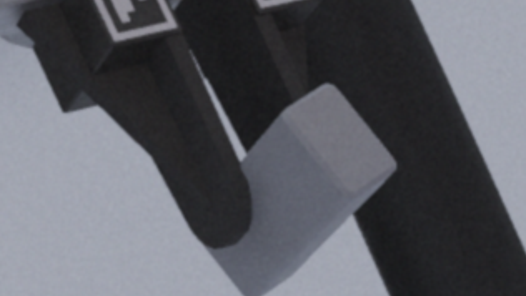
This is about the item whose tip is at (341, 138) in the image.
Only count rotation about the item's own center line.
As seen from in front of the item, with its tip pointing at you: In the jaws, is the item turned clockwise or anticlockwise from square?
Anticlockwise
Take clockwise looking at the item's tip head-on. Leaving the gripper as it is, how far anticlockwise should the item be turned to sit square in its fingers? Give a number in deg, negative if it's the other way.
-15
